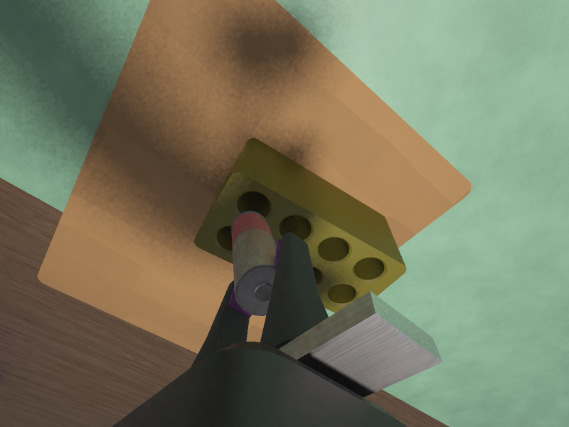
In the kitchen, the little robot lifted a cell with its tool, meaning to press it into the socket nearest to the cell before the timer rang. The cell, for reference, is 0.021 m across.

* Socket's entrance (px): (253, 207)
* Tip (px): (249, 228)
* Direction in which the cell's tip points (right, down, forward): [-0.19, -0.28, 0.94]
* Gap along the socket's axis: 2.03 cm
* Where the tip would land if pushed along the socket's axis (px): (254, 209)
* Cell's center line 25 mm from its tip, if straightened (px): (242, 256)

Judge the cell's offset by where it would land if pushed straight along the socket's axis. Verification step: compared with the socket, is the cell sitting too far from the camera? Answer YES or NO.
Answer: YES

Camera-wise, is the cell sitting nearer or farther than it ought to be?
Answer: farther

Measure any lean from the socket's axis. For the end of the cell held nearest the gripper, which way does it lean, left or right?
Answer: right

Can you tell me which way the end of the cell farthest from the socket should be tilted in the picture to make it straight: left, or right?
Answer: Left

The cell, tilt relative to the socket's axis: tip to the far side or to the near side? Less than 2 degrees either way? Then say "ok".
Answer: Far side

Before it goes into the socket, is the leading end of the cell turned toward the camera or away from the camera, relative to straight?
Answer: away
